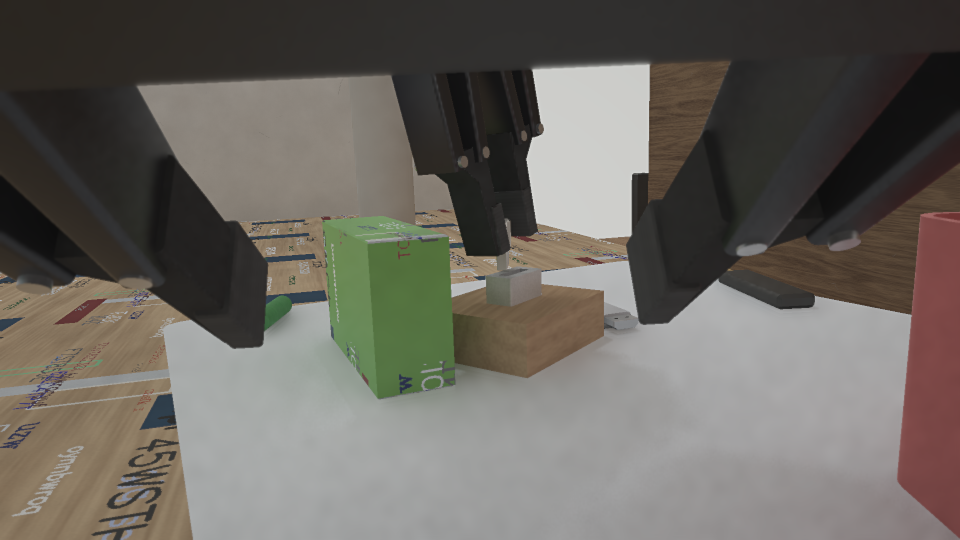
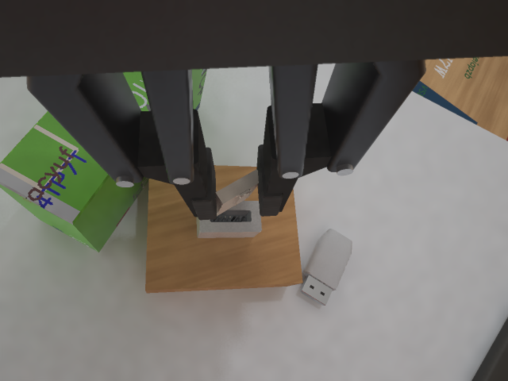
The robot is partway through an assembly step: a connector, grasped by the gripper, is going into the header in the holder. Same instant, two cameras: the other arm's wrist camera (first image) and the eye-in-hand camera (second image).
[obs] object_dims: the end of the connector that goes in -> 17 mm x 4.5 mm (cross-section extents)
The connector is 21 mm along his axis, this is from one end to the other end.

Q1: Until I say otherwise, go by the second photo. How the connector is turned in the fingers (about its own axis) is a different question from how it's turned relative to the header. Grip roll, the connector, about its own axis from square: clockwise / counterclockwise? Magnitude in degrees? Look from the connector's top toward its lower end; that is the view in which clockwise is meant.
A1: Counterclockwise, 30.5 deg

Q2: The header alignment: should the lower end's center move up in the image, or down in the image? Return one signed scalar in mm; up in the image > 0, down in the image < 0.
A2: -5.4

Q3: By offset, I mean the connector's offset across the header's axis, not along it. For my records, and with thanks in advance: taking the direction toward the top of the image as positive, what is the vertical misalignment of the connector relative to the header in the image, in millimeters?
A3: +5.4 mm

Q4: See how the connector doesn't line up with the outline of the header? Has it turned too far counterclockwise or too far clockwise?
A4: counterclockwise

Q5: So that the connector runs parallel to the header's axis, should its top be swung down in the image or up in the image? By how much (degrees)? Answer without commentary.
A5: 0.0 deg
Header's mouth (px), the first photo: (514, 272)
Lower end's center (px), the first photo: (503, 267)
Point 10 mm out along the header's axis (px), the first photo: (513, 250)
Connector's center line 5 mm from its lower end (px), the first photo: (502, 256)
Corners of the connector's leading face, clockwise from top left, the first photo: (499, 264), (509, 263), (507, 270), (496, 270)
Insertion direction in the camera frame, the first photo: [0.04, 0.98, 0.18]
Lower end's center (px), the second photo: (229, 202)
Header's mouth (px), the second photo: (230, 216)
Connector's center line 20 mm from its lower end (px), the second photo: (239, 187)
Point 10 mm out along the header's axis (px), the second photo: (235, 209)
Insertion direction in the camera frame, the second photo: [-0.23, 0.33, 0.91]
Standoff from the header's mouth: 2.0 mm
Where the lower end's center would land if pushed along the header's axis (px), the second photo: (228, 203)
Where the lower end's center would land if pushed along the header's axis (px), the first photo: (503, 271)
